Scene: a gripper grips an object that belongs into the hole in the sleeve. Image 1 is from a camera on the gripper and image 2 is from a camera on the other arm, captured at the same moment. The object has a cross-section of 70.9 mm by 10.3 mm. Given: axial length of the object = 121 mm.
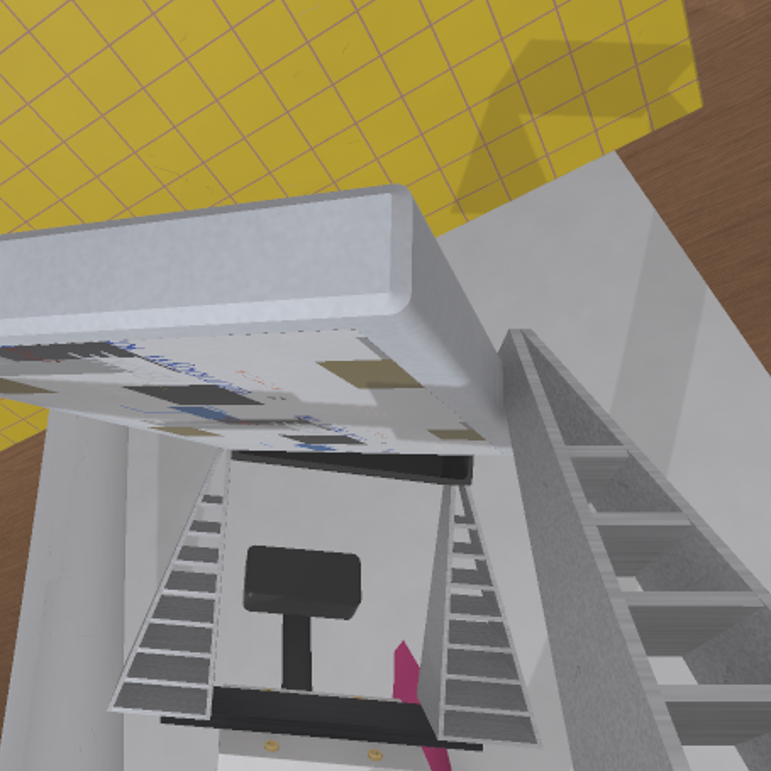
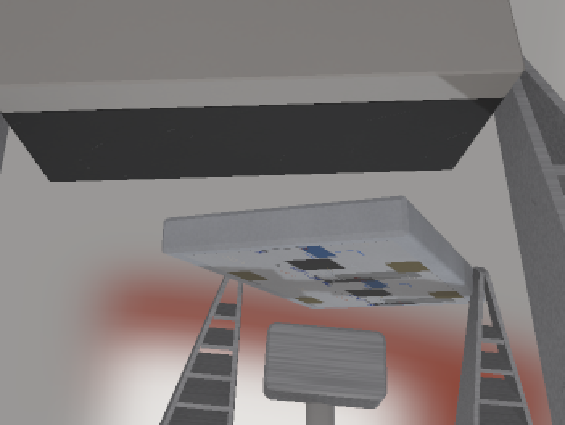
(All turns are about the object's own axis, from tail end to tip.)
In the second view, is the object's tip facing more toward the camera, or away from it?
toward

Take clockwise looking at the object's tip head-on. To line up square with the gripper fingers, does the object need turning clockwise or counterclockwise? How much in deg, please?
4 degrees clockwise
